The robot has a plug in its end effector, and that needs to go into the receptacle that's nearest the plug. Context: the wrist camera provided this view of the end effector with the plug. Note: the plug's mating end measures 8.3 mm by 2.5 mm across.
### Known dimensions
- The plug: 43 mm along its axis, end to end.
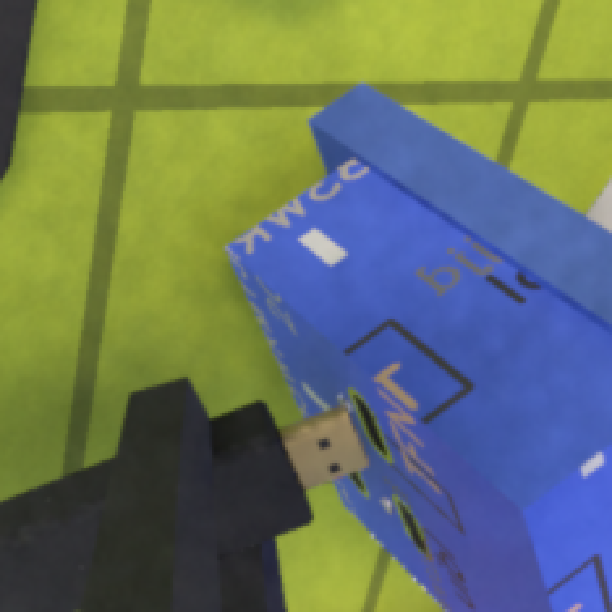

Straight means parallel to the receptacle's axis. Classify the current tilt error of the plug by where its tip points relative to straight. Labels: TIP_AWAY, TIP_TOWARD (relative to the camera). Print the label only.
TIP_TOWARD
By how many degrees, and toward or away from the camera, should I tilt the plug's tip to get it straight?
12 degrees, away from the camera.
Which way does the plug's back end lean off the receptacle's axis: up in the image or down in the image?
up
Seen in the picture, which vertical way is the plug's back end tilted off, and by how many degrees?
Up, 15°
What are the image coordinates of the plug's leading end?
[358, 434]
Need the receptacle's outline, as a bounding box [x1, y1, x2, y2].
[354, 394, 387, 455]
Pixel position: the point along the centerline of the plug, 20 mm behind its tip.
[166, 508]
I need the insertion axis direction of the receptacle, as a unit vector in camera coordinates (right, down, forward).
[0.81, -0.57, 0.12]
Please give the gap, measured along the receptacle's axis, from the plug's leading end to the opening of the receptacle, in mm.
2
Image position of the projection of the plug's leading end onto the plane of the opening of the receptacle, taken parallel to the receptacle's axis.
[371, 425]
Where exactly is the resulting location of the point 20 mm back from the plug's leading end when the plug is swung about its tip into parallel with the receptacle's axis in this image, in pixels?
[190, 557]
